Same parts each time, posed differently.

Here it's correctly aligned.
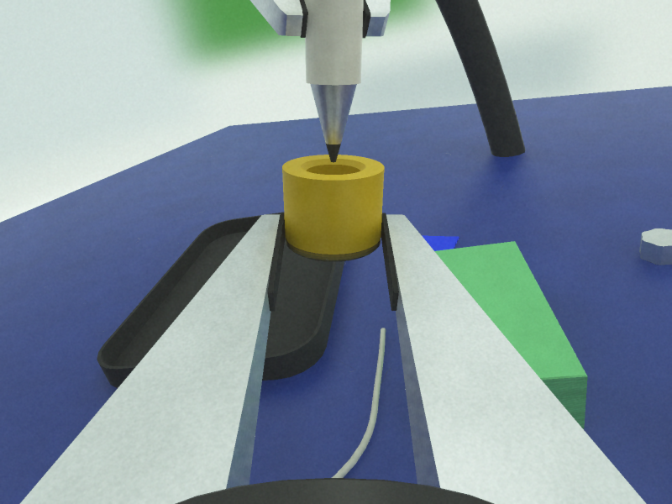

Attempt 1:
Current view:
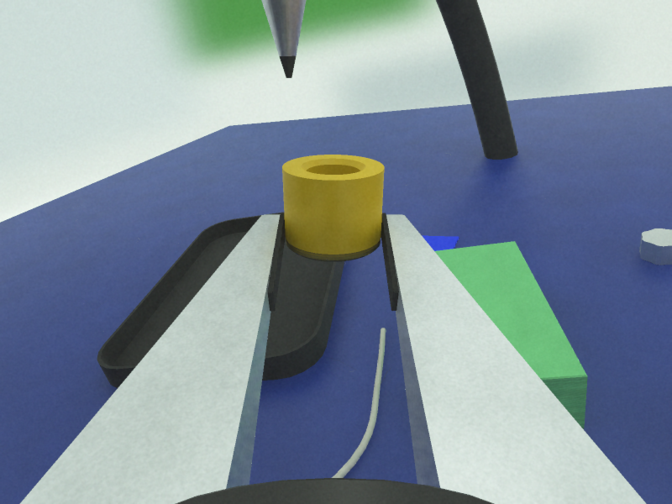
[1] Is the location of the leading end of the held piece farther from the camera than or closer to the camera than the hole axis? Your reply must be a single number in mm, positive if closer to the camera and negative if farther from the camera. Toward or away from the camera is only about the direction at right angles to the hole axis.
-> 0.8
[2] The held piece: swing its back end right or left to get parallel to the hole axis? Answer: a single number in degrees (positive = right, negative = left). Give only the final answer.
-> 2

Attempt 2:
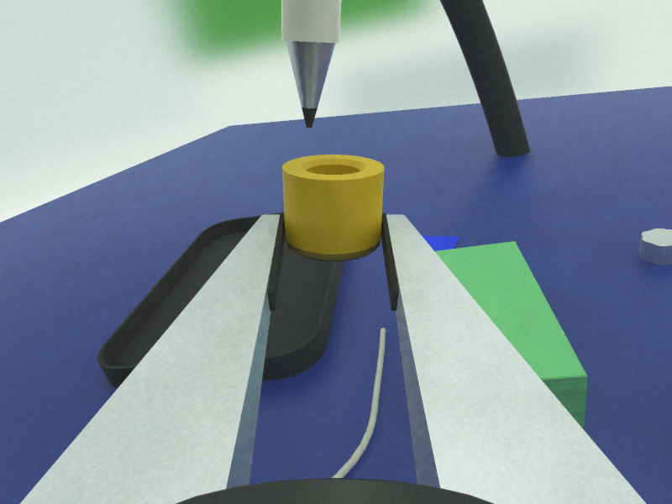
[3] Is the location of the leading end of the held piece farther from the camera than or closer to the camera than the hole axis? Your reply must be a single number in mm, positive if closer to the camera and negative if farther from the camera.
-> 1.3
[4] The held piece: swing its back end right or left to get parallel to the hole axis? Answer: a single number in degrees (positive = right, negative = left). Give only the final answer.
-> -2

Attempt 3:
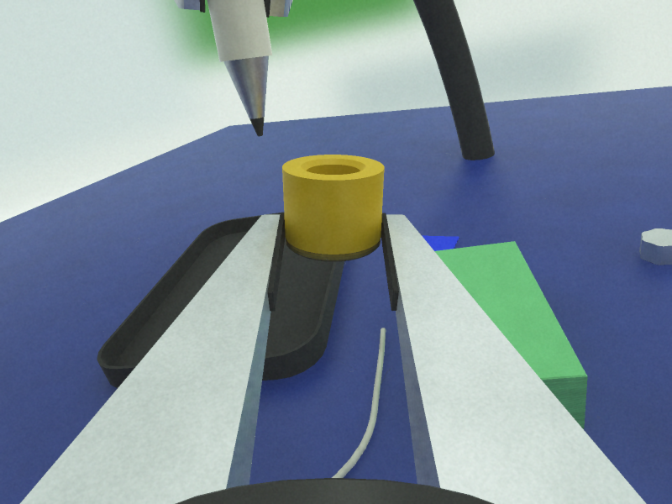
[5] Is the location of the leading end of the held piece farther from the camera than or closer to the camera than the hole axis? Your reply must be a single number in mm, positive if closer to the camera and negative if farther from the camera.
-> -10.8
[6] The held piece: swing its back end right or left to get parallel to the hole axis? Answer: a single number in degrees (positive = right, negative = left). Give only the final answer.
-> 7

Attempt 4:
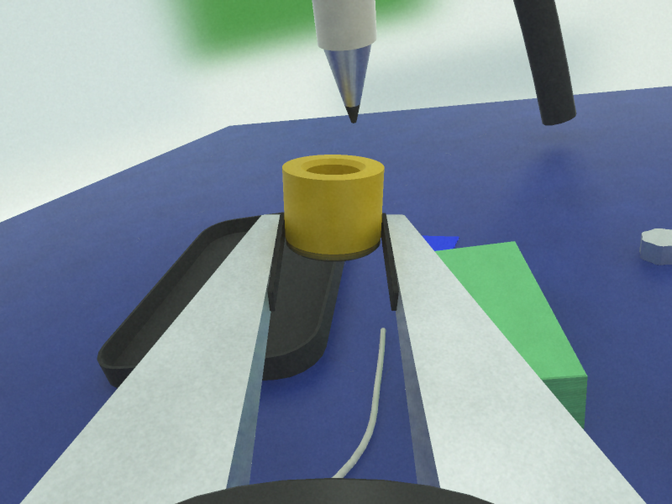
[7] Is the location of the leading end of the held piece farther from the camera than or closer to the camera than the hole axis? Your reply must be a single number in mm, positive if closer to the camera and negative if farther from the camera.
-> -0.6
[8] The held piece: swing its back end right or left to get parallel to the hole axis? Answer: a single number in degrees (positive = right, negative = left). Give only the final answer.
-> 6

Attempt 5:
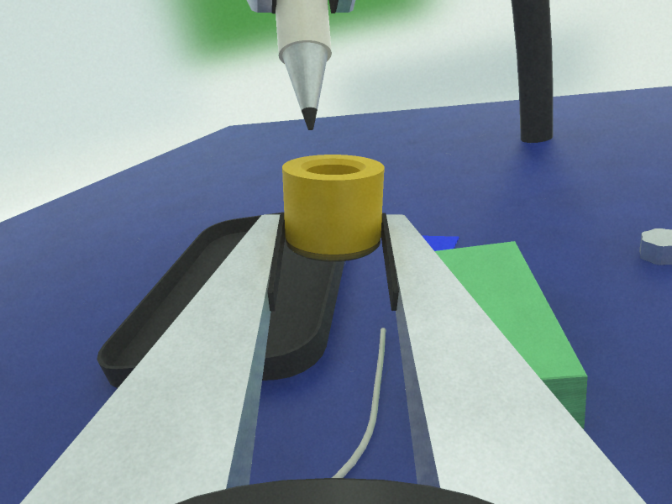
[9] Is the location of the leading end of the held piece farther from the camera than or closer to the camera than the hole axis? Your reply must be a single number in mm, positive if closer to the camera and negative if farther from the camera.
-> 2.4
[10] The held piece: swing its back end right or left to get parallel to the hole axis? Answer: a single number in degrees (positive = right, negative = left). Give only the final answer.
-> 4

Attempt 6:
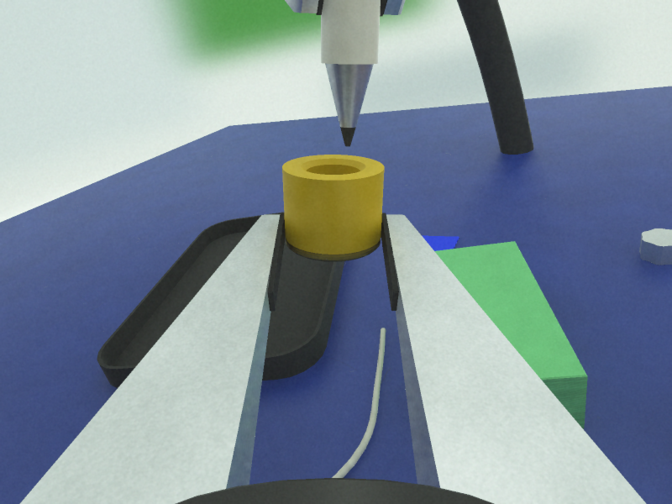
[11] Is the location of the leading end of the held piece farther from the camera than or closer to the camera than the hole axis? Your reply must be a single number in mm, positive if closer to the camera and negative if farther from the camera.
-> 2.0
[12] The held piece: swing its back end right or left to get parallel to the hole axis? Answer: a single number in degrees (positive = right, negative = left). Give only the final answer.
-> 0

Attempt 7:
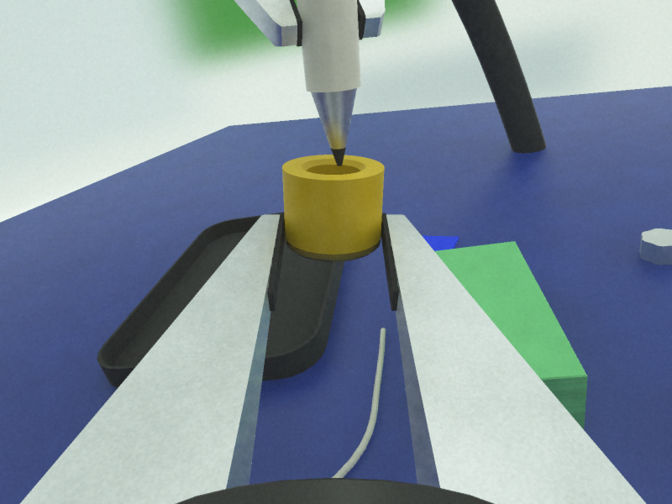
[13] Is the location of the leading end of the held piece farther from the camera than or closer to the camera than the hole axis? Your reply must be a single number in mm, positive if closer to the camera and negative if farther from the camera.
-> -0.1
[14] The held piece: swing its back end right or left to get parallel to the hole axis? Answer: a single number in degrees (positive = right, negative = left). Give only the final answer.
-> 5
